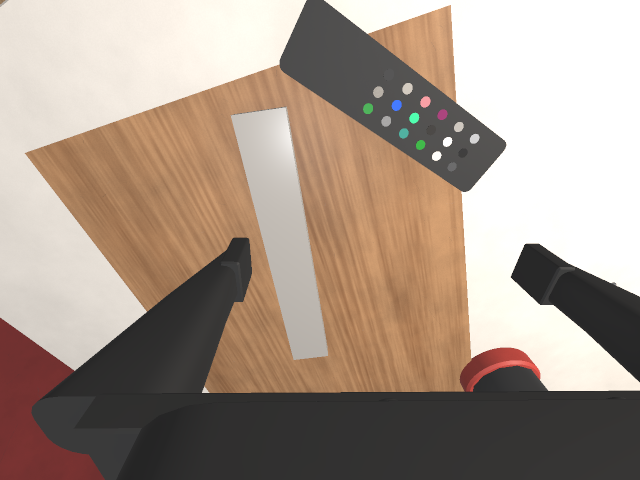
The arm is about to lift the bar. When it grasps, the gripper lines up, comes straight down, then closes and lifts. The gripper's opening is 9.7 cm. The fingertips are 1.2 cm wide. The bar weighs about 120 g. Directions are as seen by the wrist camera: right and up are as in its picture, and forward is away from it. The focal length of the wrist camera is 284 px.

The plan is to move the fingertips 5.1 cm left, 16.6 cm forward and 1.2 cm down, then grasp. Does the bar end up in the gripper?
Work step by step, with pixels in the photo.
Open fingertips: [240, 258] and [343, 260]
Their height above the table: 0.6 cm
Way in: clear.
The fingers overlap it by 0.7 cm from their tips.
Width at the pads: 4.1 cm
Once gripped, the pads press on it about 10° from head-on.
Weight: about 120 g
Center of mass: [290, 259], 0.1 cm horizontally from the middle of where it's gripped
The pads can hold that.
Answer: Yes.

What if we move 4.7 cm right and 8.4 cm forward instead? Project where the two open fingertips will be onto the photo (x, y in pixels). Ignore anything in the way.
[355, 248] and [500, 251]

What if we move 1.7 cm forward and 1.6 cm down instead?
[261, 292] and [488, 295]

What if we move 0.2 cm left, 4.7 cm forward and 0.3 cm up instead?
[269, 244] and [452, 248]

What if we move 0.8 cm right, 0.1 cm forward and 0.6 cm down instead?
[275, 273] and [536, 277]
